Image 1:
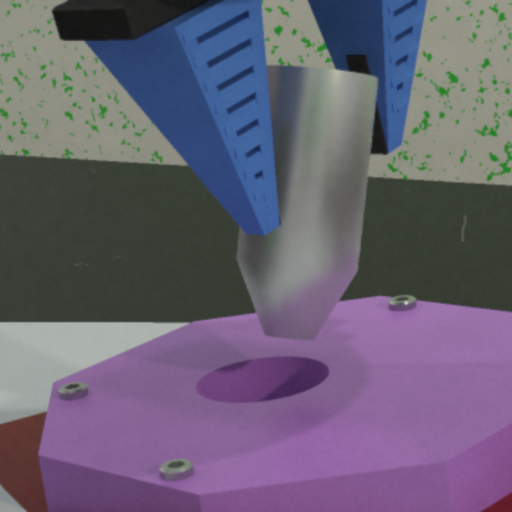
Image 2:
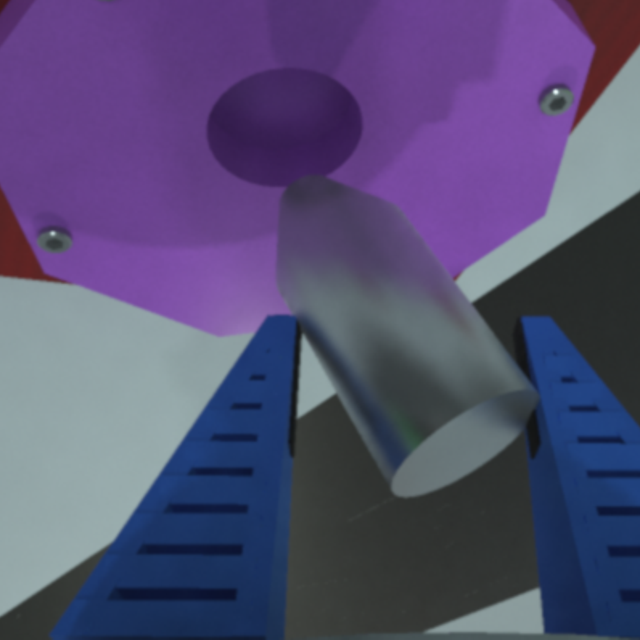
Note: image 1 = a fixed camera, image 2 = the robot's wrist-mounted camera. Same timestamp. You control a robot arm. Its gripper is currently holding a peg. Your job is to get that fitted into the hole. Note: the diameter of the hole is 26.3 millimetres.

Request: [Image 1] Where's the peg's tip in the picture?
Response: [289, 337]
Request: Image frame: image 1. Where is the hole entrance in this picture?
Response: [262, 378]
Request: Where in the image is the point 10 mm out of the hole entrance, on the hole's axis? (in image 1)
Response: [255, 330]
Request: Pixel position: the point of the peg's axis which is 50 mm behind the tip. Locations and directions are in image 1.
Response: [316, 74]
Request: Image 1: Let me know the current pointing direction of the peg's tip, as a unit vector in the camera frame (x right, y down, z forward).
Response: [-0.10, 0.99, 0.09]
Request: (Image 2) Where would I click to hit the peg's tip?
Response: [305, 196]
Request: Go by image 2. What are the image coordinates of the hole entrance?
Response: [285, 132]
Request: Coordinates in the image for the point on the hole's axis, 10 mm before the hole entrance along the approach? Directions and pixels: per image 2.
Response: [292, 174]
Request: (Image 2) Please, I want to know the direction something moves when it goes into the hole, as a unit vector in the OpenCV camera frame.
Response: [-0.16, -0.77, 0.62]
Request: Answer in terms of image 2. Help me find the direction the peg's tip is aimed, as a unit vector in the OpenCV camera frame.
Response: [-0.47, -0.69, 0.54]
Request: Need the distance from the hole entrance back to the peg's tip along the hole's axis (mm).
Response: 8.8 mm
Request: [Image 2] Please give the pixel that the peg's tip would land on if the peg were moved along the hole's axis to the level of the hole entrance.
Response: [299, 160]
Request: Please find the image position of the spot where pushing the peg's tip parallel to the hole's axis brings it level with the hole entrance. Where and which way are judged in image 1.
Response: [294, 380]
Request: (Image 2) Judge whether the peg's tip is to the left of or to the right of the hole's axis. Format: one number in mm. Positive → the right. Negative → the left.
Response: 1.5
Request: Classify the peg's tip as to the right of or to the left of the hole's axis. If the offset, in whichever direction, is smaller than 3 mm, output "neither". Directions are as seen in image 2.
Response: neither
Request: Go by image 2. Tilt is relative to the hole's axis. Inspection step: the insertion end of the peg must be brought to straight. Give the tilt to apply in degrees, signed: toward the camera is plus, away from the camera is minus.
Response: -2°
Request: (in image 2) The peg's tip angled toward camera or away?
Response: toward
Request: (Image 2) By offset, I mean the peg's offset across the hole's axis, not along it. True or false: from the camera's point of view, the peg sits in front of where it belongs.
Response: False
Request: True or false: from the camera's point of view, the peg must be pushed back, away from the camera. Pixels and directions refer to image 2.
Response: False
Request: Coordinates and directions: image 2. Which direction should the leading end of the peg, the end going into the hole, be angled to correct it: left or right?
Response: right
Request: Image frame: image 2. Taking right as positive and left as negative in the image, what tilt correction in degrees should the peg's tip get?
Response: 19°
